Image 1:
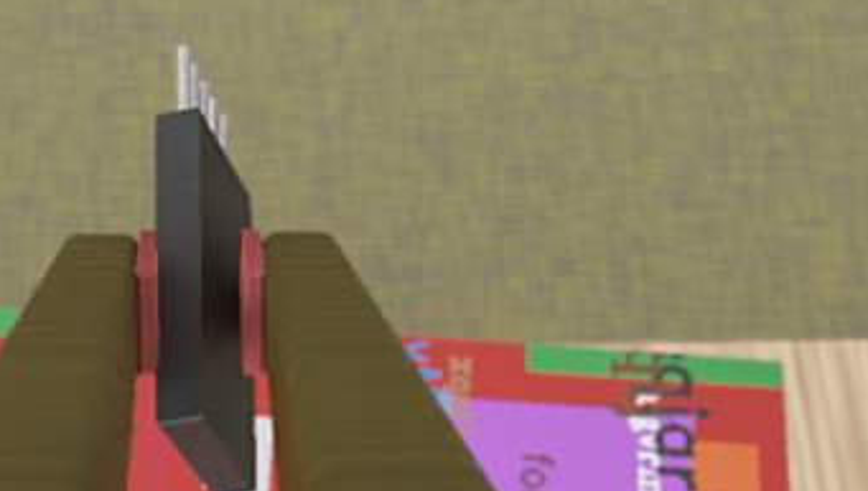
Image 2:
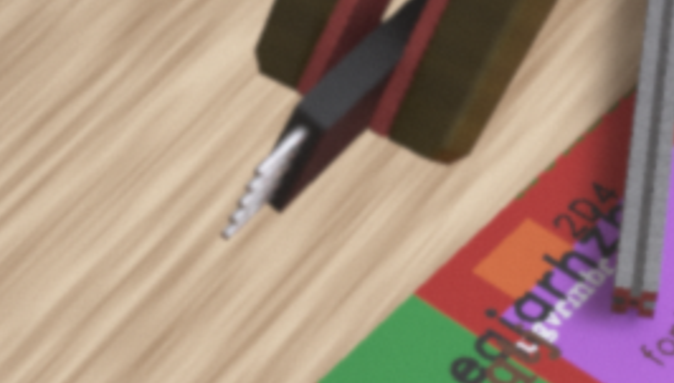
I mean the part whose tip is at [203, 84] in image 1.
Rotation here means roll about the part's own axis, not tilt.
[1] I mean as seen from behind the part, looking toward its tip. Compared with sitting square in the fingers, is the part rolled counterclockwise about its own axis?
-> Yes
